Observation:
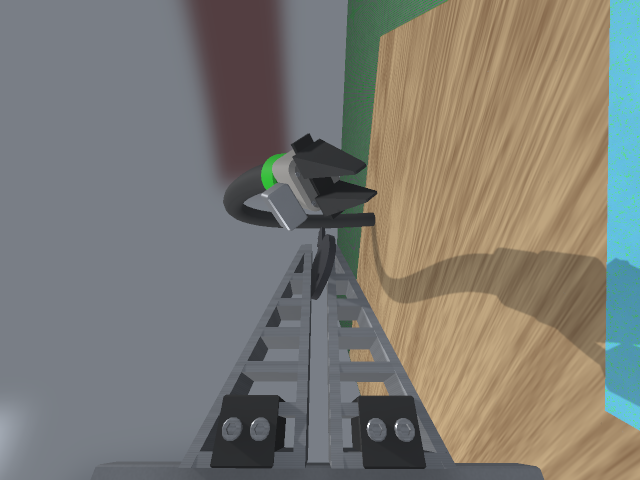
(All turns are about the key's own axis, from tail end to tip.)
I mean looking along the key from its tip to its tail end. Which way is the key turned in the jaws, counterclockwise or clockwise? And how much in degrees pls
Counterclockwise, 20 degrees

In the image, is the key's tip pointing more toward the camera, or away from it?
Away
